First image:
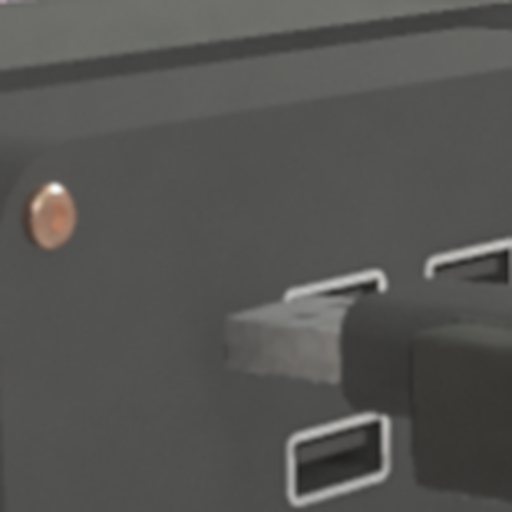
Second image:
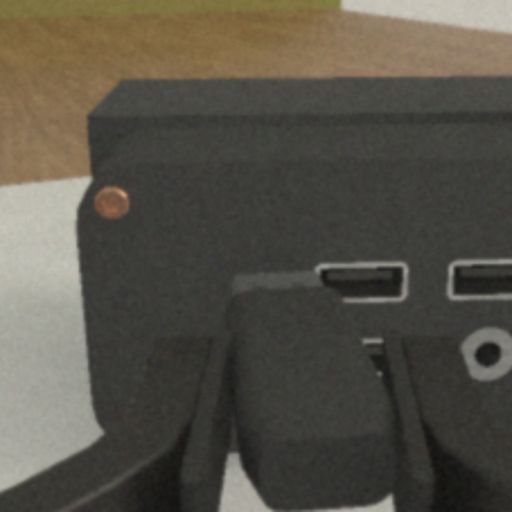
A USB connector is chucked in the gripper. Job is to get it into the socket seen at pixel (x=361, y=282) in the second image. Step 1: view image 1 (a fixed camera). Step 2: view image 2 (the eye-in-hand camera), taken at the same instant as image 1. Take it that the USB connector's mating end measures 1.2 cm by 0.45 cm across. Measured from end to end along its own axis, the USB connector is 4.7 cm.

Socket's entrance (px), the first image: (335, 316)
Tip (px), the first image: (266, 332)
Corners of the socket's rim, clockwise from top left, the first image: (287, 298), (379, 276), (380, 333), (289, 356)
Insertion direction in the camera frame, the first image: [-0.86, -0.13, 0.49]
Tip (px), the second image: (275, 286)
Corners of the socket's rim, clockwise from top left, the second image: (319, 267), (403, 265), (402, 297), (318, 299)
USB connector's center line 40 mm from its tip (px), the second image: (317, 435)
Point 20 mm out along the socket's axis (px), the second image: (381, 342)
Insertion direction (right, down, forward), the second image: [-0.07, -0.32, 0.95]
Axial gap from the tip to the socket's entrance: 0.29 cm
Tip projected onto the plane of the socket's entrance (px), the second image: (274, 279)
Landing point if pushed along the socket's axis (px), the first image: (238, 328)
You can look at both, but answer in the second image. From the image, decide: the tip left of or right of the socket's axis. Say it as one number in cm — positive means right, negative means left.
-1.23
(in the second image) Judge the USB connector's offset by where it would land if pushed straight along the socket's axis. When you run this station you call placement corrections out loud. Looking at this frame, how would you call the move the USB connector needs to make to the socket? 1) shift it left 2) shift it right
2
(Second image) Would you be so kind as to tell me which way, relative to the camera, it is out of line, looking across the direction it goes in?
Toward the camera
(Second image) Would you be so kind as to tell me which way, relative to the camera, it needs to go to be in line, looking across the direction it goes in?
Away from the camera
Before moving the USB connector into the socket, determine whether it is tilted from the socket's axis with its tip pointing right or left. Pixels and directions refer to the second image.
Left
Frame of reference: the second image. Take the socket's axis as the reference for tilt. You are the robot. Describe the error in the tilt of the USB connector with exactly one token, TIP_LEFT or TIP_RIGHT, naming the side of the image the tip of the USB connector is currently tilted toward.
TIP_LEFT
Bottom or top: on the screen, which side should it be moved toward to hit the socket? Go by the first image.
top
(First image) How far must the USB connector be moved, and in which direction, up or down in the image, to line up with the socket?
2.1 mm up
